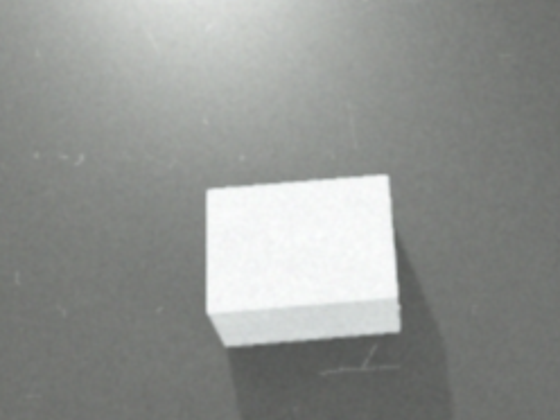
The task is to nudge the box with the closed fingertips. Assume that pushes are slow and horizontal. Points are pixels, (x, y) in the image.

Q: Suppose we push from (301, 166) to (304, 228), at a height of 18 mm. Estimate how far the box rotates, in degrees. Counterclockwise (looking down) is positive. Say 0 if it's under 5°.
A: 0
